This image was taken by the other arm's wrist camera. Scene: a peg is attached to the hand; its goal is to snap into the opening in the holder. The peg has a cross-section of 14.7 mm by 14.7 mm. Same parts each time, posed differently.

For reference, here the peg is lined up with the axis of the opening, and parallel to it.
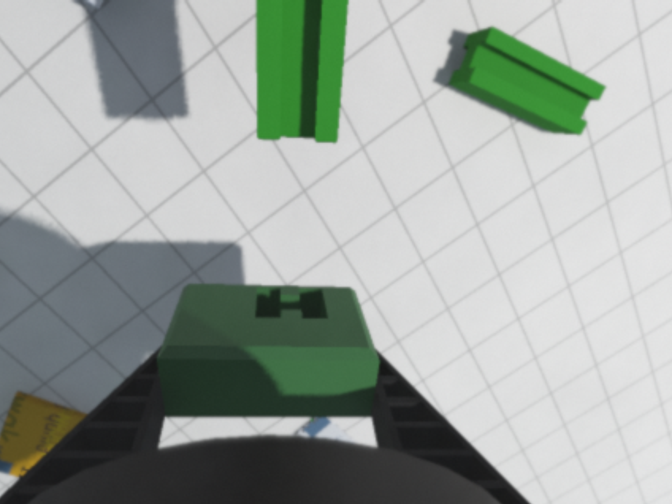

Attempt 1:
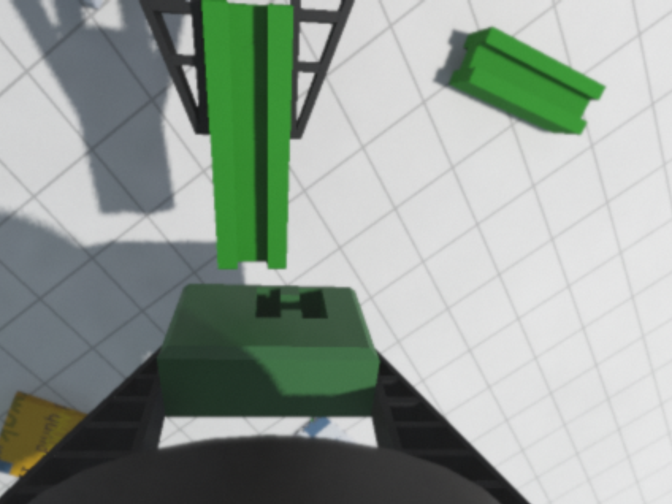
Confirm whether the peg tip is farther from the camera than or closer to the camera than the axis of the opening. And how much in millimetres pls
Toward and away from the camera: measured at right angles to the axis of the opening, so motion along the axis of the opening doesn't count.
2 mm farther
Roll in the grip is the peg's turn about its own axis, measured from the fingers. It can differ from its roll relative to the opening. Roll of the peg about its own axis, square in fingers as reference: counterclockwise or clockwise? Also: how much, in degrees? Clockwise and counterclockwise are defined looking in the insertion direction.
4° counterclockwise
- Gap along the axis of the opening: 10 mm

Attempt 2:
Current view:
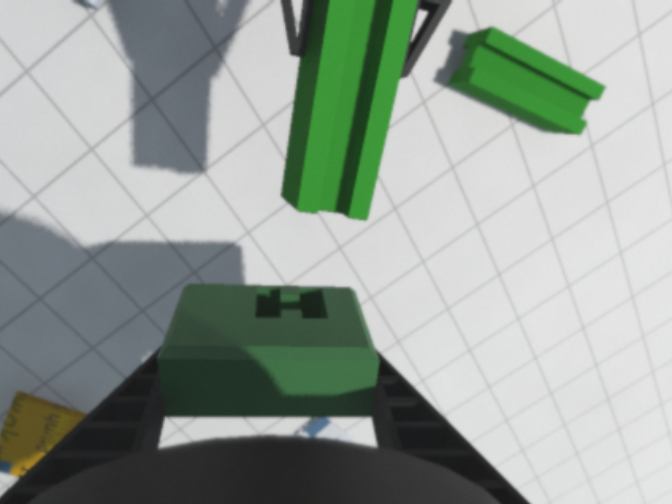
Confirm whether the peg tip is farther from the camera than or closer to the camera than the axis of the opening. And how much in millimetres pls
2 mm closer
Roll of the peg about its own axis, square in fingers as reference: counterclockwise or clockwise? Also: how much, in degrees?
11° counterclockwise
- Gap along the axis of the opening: 22 mm

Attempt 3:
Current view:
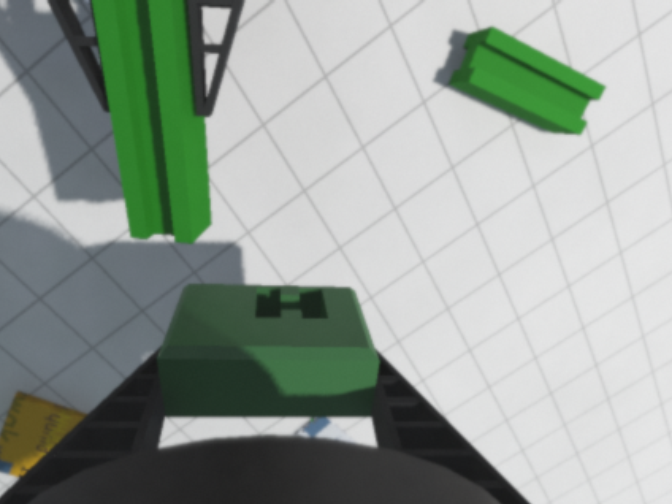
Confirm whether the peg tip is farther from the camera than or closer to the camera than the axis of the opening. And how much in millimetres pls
15 mm farther
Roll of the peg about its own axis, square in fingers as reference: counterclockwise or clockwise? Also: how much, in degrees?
11° clockwise
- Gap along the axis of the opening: 12 mm

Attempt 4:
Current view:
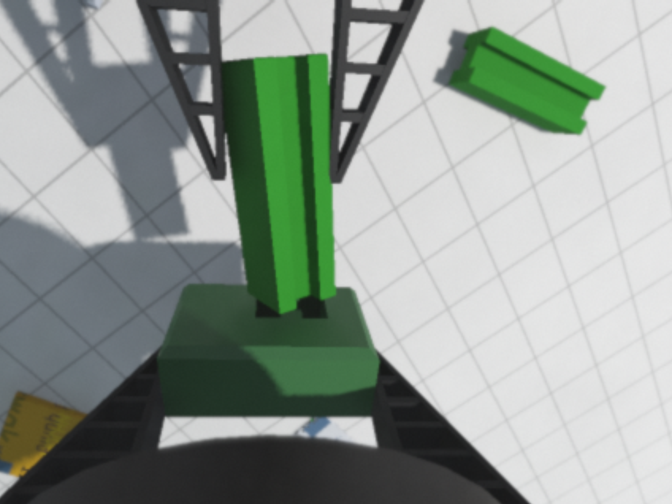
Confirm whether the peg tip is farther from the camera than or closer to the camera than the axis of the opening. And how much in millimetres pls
2 mm closer
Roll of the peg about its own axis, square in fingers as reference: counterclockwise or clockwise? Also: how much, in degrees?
28° counterclockwise
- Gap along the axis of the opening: 3 mm

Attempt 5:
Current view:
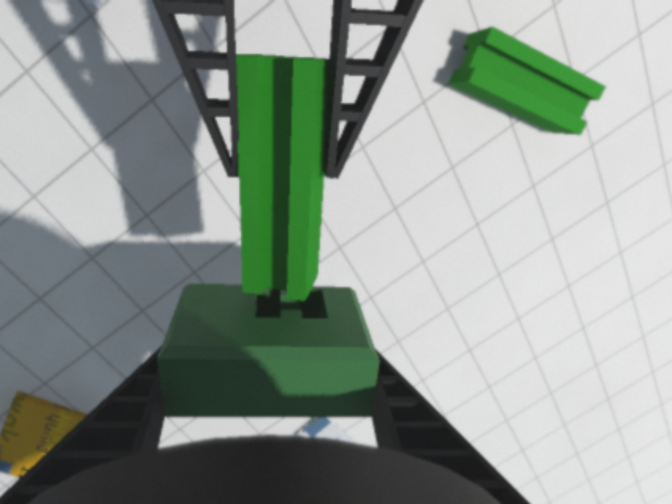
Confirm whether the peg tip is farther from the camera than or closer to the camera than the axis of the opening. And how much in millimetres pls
3 mm farther
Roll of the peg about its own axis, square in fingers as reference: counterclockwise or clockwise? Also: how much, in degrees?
20° clockwise
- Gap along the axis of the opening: 3 mm

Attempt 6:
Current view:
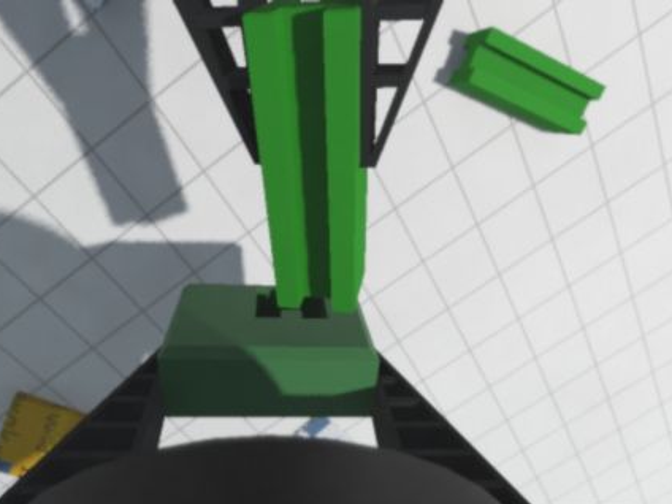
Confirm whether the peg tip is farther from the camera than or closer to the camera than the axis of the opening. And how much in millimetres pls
14 mm closer
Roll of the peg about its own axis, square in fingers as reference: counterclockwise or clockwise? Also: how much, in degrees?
0°
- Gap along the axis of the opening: 10 mm
